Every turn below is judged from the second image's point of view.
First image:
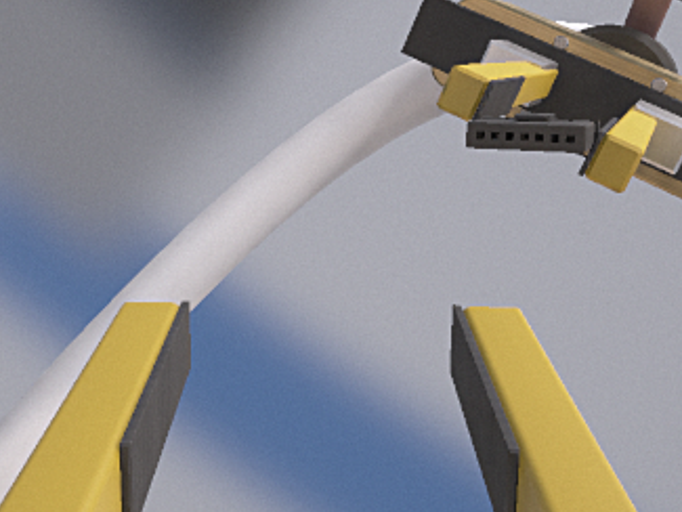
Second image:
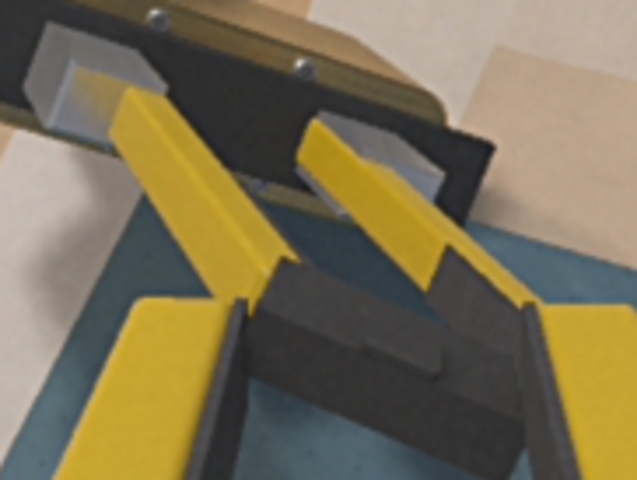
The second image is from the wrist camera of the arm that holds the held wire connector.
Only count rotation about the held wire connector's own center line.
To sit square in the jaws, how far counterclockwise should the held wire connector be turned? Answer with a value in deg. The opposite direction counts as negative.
23
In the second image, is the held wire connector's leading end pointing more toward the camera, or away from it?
away
